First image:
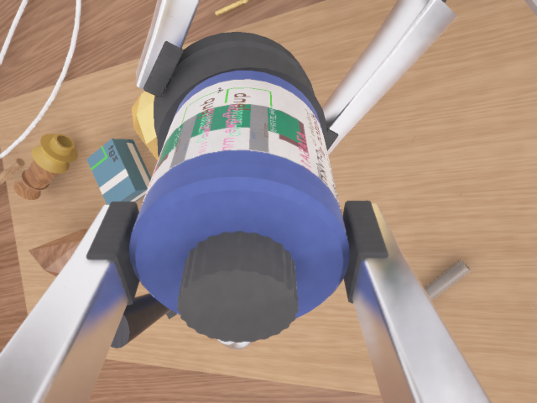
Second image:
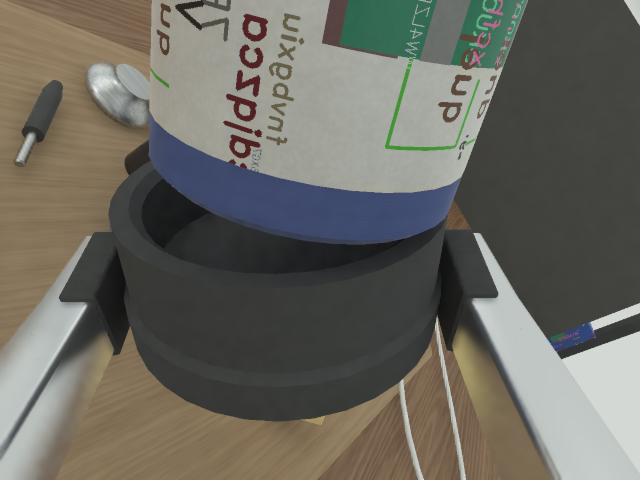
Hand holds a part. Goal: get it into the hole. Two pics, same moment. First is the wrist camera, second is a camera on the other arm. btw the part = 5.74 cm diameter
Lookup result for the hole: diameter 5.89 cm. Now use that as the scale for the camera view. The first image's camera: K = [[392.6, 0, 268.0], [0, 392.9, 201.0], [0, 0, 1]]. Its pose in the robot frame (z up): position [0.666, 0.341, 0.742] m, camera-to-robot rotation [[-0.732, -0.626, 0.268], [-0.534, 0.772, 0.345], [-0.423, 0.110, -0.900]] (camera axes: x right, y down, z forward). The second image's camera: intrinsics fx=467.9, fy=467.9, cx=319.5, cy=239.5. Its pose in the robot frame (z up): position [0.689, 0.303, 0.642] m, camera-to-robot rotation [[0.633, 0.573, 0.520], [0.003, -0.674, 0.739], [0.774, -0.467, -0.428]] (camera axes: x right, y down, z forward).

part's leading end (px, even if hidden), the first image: (247, 141)
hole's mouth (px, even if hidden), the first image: (245, 149)
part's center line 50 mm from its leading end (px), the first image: (242, 230)
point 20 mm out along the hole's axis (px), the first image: (254, 179)
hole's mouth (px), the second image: (282, 186)
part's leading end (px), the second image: (303, 172)
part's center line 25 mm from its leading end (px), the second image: (329, 37)
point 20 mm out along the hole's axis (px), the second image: (278, 92)
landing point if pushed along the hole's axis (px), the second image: (303, 200)
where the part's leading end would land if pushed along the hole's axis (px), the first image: (244, 132)
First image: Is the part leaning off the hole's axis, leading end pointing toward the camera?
no
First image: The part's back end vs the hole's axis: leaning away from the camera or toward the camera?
toward
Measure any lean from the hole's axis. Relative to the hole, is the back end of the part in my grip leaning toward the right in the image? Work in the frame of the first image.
No
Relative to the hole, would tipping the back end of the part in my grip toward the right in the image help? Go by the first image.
Yes
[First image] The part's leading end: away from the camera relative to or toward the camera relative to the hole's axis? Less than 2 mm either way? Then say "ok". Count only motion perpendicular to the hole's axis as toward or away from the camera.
toward
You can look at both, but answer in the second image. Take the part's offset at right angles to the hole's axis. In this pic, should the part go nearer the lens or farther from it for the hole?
Farther
